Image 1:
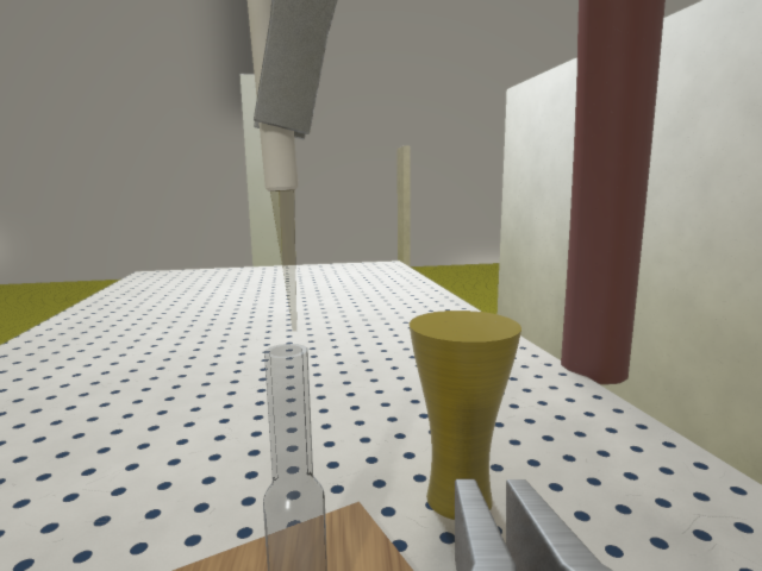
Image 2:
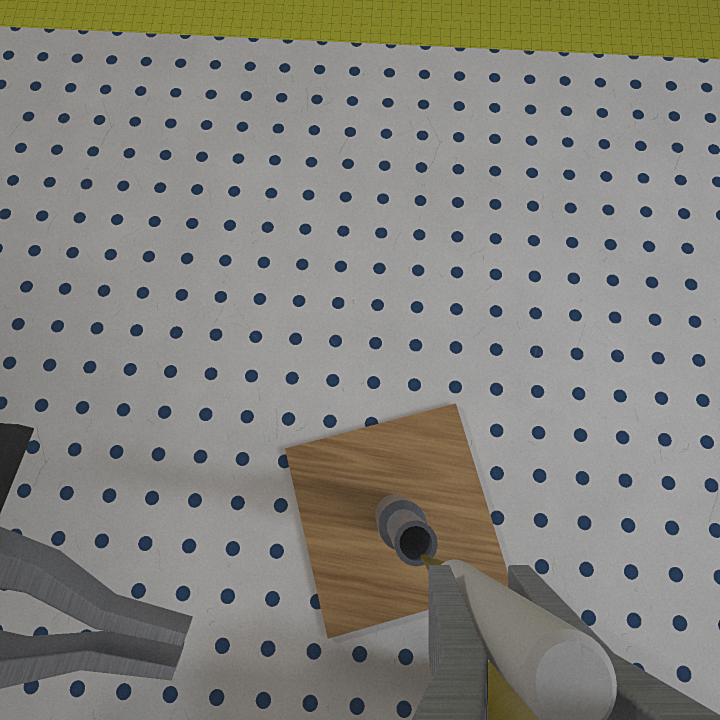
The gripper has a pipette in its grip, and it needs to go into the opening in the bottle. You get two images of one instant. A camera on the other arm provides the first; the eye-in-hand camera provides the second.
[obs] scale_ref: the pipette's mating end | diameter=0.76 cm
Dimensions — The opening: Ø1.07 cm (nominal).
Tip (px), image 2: (422, 556)
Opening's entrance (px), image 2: (415, 543)
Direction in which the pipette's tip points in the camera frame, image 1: [0.05, 0.98, 0.18]
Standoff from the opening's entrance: 6.1 mm

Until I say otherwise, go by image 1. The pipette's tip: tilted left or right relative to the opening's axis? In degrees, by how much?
Right, 2.2°

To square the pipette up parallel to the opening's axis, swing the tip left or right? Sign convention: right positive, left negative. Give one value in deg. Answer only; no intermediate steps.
-2.2
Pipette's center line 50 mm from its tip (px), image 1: (281, 177)
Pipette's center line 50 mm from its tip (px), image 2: (458, 587)
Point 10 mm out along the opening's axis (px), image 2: (419, 547)
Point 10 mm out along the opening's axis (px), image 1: (284, 321)

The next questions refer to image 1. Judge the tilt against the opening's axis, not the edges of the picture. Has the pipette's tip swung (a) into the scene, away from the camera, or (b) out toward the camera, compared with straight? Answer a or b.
b

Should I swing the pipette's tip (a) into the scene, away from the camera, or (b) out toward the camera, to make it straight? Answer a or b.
a
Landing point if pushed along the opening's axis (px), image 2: (420, 553)

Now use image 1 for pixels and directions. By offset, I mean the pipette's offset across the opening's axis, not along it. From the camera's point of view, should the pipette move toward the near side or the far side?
Toward the near side.

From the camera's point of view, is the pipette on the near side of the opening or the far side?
The far side.
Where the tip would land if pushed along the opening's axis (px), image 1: (295, 348)

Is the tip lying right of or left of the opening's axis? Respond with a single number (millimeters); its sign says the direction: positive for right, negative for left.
+3.1

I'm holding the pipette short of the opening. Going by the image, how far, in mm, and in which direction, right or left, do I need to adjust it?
3.1 mm, left
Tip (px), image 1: (294, 330)
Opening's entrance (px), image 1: (286, 350)

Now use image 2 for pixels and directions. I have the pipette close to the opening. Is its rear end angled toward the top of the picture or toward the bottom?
Top

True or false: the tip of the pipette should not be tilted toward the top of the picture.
False
